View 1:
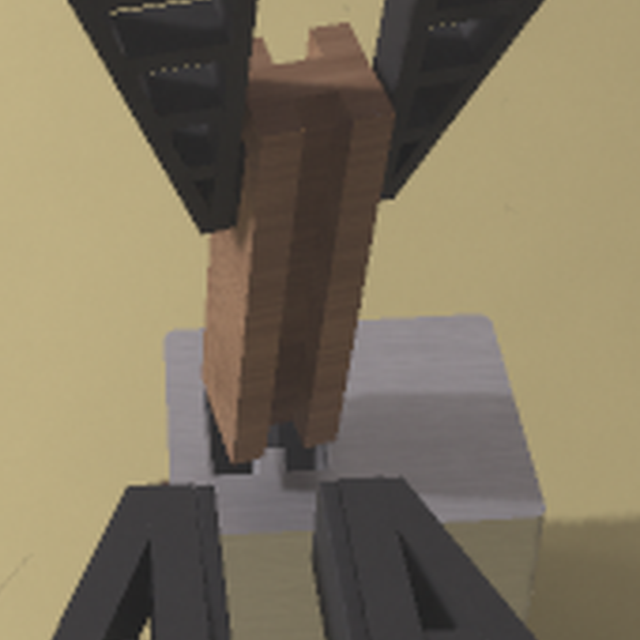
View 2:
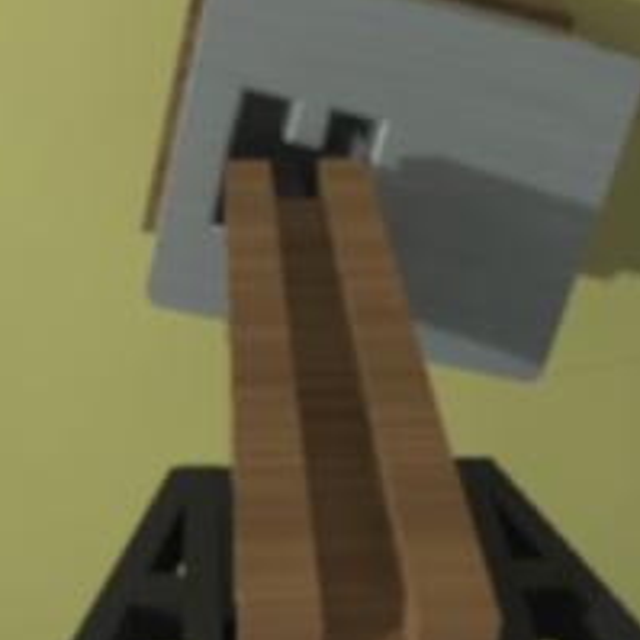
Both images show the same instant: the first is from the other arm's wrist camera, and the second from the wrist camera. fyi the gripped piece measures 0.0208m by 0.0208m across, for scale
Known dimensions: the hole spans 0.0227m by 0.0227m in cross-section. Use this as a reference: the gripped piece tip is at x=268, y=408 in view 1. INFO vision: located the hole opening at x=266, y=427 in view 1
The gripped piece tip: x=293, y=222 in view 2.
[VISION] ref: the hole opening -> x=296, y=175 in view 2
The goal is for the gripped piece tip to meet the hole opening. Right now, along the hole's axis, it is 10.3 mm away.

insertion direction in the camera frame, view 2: [-0.08, -0.33, 0.94]
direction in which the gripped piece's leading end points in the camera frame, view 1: [-0.05, 0.65, 0.75]
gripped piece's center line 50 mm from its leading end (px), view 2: x=322, y=426
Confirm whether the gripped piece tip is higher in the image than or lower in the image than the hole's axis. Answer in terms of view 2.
lower
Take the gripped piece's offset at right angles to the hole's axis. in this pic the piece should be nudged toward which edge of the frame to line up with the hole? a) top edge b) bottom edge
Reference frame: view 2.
a
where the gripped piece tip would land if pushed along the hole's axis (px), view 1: x=268, y=445
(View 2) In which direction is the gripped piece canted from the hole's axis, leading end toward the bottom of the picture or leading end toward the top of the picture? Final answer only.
up
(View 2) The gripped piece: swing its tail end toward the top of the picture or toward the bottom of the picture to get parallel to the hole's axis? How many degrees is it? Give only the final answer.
up, 12°
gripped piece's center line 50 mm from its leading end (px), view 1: x=287, y=241
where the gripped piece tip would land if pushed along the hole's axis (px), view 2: x=288, y=204
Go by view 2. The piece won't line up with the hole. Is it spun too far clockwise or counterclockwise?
It's spun 13° too far counterclockwise.
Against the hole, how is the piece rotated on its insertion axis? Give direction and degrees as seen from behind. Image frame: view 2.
Anticlockwise 13°
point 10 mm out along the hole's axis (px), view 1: x=266, y=391
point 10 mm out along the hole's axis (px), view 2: x=301, y=190
